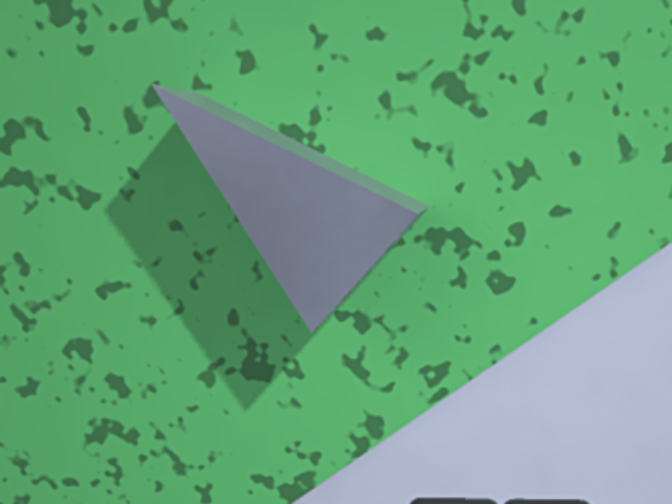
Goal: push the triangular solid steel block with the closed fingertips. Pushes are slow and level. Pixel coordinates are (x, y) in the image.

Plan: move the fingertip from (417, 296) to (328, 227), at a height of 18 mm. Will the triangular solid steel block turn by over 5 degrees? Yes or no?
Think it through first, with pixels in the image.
In the image, it goes mostly left.
The center of mass is at (310, 210).
The push's line passes through the center of mass.
Pushing left, through the center of mass, slides it with almost no turn.
Answer: No
